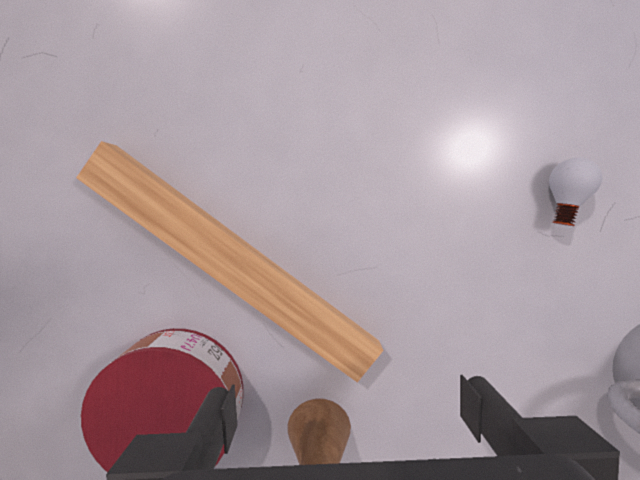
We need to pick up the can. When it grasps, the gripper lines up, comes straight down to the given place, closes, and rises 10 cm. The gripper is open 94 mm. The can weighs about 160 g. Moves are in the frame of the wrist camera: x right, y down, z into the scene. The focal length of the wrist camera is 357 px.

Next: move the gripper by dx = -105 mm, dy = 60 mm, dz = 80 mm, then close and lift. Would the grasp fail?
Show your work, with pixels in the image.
Open fingertips: (102, 440) and (248, 434)
Their height above the table: 10 mm
Way in: clear.
The fingers overlap it by 25 mm from their tips.
Width at the pads: 76 mm
Once gripped, the pads press on it about 25° from head-on.
Weight: about 160 g
Center of mass: (168, 404), 27 mm horizontally from the middle of where it's gripped
The pads can hold that.
Answer: No
